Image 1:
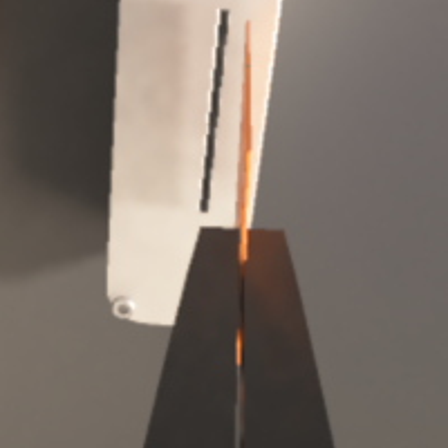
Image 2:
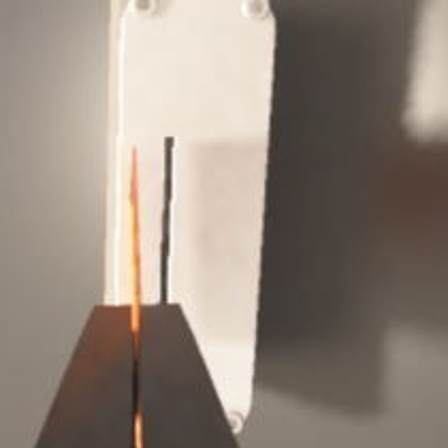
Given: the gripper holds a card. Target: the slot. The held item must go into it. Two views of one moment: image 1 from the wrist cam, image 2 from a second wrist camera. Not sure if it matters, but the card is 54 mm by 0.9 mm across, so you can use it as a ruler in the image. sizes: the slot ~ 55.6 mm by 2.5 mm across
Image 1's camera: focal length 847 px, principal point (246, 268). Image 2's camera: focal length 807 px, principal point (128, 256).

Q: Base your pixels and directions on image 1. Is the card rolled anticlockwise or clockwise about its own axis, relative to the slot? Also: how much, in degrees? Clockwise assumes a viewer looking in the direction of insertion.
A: 4 degrees anticlockwise
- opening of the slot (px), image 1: (213, 117)
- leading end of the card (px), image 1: (241, 127)
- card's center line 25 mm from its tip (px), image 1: (241, 164)
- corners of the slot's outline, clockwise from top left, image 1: (219, 9), (229, 10), (207, 213), (198, 212)
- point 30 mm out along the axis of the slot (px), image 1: (208, 160)
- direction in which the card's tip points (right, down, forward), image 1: [0.00, -0.49, 0.87]
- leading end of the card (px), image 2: (138, 249)
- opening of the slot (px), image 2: (166, 240)
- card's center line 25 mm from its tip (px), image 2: (138, 273)
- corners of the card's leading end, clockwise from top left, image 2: (133, 151), (136, 151), (143, 342), (139, 342)
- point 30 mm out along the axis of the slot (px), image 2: (170, 267)
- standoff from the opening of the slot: 7.8 mm
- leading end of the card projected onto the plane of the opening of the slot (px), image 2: (138, 243)
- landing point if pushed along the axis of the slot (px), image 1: (241, 117)
